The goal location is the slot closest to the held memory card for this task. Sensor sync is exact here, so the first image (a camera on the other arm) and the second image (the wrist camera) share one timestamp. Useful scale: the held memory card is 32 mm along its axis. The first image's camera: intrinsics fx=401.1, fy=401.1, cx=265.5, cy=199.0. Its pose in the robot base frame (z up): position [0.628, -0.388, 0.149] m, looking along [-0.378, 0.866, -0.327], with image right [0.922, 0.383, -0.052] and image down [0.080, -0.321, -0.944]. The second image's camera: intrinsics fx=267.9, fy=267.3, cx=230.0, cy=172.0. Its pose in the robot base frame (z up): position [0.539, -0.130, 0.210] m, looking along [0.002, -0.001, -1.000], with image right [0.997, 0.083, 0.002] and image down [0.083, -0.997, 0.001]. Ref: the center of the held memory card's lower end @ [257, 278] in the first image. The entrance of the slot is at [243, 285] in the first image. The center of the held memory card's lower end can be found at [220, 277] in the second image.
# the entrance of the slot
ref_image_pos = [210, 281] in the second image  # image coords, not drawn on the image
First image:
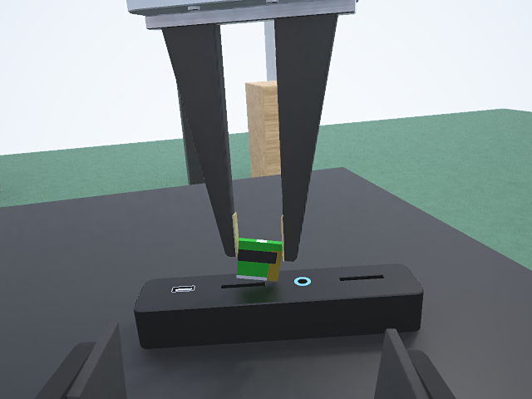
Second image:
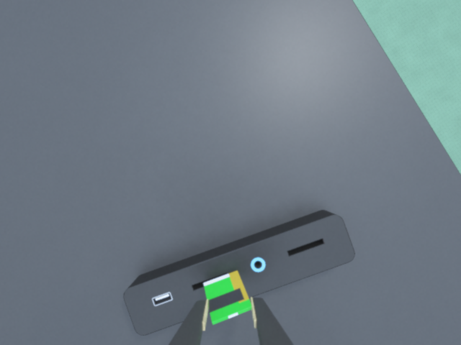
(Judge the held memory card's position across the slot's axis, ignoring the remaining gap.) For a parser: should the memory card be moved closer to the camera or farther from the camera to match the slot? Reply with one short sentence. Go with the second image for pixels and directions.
It should be moved farther from the camera.
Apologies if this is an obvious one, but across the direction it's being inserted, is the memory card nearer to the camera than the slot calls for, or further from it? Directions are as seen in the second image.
nearer
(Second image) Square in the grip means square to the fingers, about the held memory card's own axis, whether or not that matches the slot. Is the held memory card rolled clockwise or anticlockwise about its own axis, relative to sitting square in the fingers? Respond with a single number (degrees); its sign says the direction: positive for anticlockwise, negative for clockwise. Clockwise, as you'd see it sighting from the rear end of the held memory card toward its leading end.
+11
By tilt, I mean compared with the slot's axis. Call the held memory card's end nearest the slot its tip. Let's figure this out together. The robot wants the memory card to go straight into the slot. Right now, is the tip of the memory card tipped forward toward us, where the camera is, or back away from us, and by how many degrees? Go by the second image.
Forward toward us, 17 degrees.
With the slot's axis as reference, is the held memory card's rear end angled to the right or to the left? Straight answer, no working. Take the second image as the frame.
right
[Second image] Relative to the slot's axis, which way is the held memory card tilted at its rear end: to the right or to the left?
right
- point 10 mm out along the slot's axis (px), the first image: [241, 270]
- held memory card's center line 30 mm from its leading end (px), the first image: [261, 243]
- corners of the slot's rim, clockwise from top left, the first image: [221, 284], [264, 282], [265, 285], [220, 288]
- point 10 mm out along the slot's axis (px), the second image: [209, 288]
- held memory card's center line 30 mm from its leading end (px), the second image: [231, 312]
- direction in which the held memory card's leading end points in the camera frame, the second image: [-0.24, -0.31, 0.92]
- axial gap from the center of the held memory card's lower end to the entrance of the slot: 3.0 mm
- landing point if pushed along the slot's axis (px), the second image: [221, 275]
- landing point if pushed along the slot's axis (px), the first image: [257, 283]
